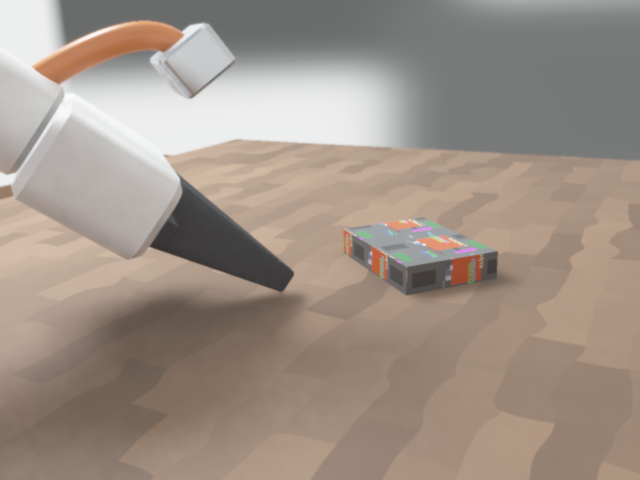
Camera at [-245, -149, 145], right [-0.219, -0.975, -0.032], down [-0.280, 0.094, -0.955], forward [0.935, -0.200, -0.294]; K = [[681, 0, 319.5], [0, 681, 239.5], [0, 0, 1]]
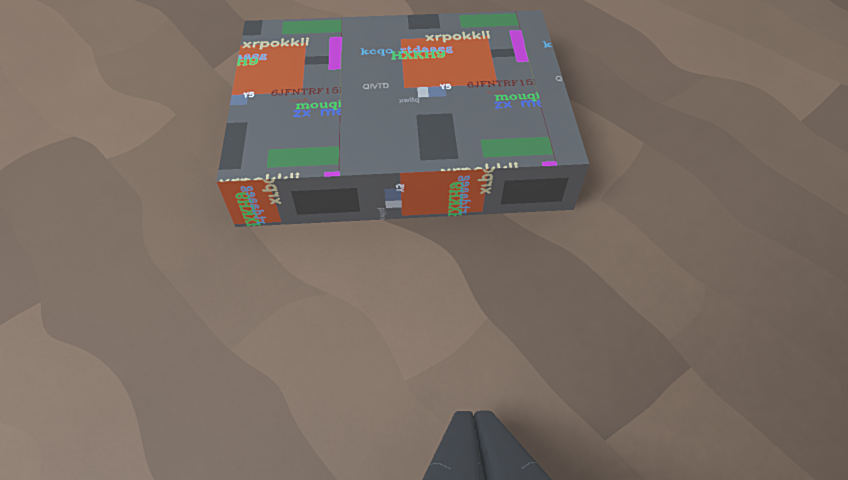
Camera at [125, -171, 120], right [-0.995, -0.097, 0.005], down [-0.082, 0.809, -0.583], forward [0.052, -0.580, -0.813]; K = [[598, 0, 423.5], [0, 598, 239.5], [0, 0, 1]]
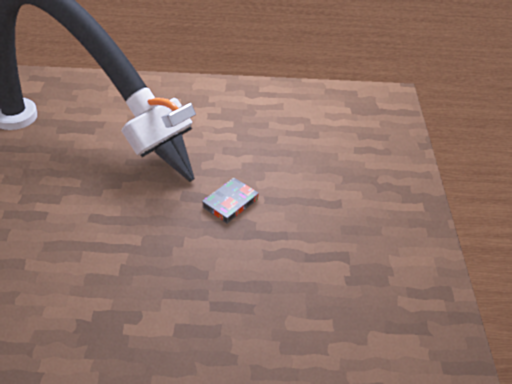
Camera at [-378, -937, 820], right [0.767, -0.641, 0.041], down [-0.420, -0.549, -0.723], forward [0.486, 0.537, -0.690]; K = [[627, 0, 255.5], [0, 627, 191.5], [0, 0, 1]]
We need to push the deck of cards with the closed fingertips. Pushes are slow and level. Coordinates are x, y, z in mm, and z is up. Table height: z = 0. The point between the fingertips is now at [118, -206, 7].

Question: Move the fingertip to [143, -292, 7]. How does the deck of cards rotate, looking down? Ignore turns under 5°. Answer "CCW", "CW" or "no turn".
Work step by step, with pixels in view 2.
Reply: The push goes from [472, 439] to [399, 115].
In view 2, it goes mostly up.
The center of mass is at [400, 110].
The push's line passes through the center of mass.
Pushing up, through the center of mass, slides it with almost no turn.
Answer: no turn

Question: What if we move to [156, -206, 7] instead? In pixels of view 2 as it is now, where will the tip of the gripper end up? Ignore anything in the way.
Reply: [275, 420]

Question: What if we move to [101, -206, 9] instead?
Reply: [568, 446]
